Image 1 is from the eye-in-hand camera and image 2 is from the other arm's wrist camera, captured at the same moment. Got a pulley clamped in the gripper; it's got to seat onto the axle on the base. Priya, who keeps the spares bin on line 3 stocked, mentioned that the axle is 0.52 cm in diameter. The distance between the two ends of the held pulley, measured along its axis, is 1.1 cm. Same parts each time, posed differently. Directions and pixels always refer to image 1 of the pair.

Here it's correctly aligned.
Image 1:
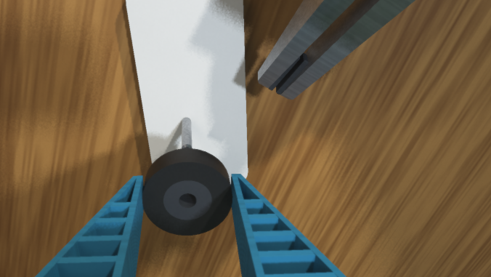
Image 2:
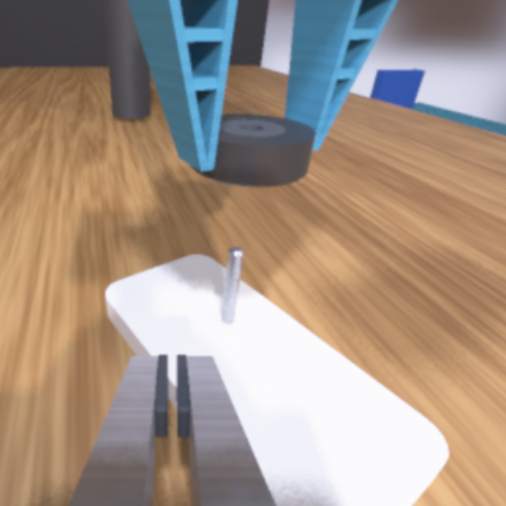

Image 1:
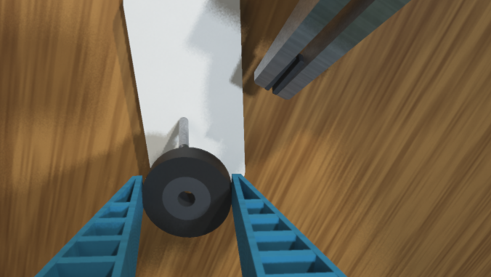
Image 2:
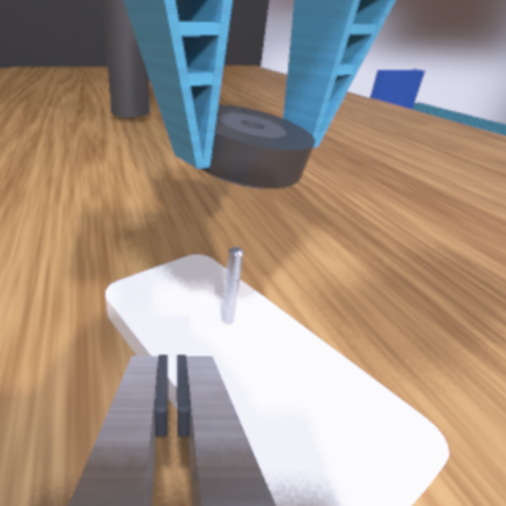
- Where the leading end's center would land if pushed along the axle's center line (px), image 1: [188, 149]
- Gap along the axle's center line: 30.9 mm

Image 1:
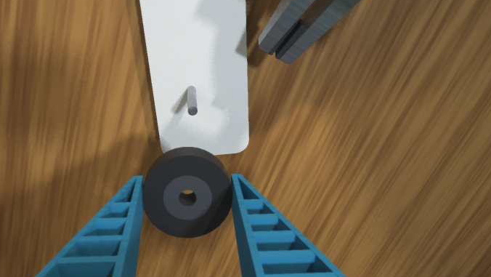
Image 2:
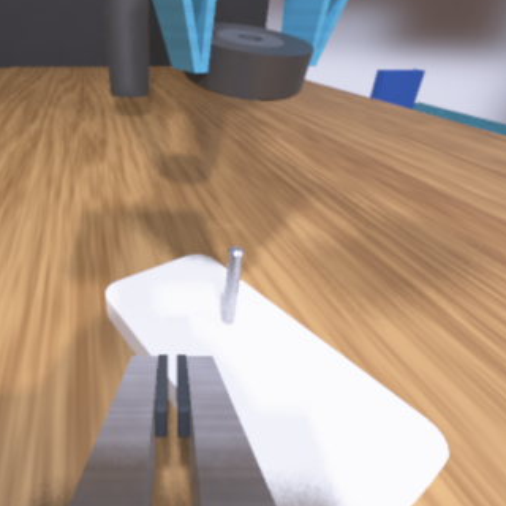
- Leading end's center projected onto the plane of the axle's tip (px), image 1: [186, 130]
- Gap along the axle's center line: 51.7 mm

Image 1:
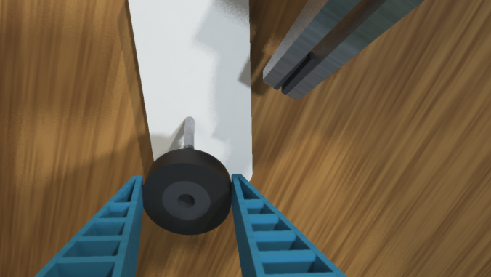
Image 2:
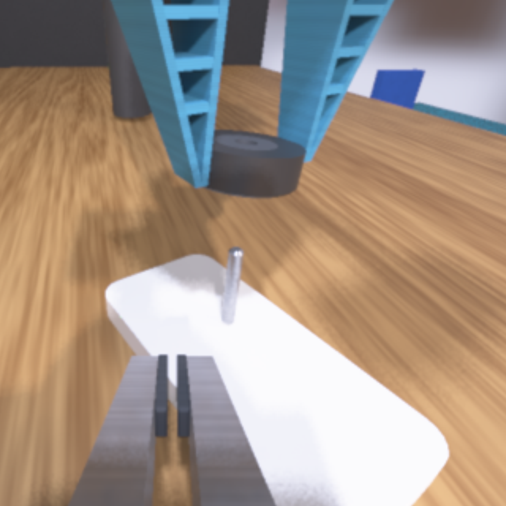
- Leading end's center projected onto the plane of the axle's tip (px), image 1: [189, 154]
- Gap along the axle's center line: 24.7 mm
